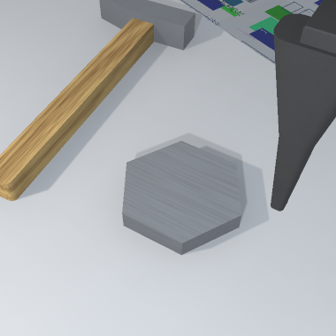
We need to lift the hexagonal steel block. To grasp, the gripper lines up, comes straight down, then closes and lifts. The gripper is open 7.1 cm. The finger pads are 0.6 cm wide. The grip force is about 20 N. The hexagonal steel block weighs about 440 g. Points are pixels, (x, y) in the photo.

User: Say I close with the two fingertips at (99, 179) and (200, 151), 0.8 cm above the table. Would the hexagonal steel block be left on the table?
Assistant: Yes
